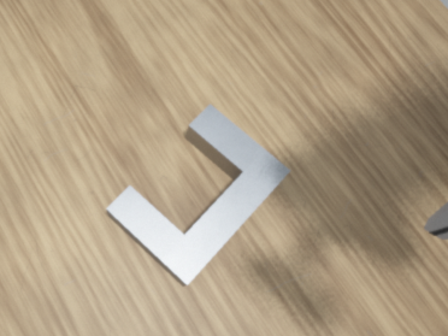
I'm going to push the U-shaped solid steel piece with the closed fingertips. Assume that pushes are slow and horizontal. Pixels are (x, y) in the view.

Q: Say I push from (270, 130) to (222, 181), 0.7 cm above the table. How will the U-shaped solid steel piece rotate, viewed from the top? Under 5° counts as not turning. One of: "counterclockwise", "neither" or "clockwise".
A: neither
